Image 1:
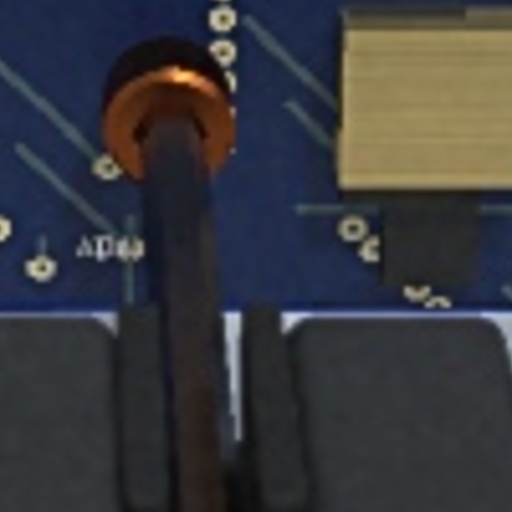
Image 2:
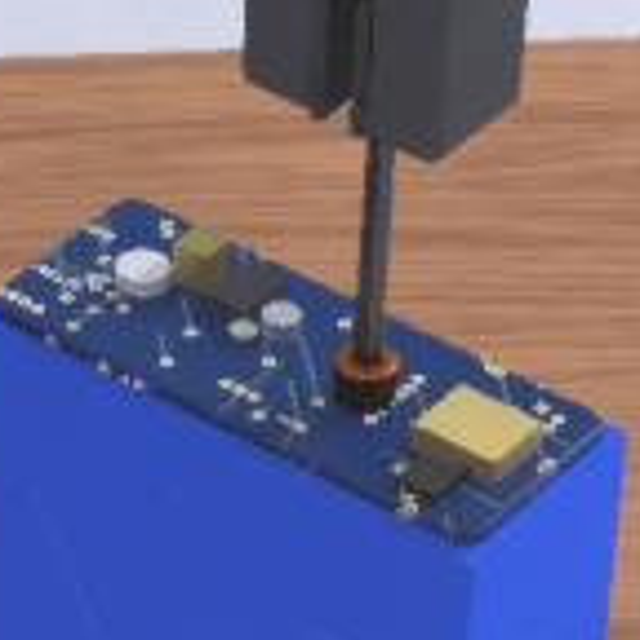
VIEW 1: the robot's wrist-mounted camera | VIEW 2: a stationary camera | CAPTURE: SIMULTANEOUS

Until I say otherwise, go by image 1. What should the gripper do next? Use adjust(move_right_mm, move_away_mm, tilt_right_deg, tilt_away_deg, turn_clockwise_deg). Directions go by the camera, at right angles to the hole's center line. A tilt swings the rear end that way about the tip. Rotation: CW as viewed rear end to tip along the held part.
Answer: adjust(-0.1, -0.1, 0, 0, 0)
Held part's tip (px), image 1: (172, 146)
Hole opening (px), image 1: (169, 134)
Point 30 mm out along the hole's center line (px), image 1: (190, 417)
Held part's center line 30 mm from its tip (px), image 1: (194, 433)
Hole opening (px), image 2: (366, 357)
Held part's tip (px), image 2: (367, 347)
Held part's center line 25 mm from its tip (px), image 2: (381, 149)
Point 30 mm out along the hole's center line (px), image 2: (382, 118)
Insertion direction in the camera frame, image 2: [-0.02, 0.81, 0.58]
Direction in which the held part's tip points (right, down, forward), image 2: [-0.02, 0.82, 0.58]
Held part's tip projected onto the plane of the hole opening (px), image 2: (366, 358)
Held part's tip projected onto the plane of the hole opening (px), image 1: (172, 135)
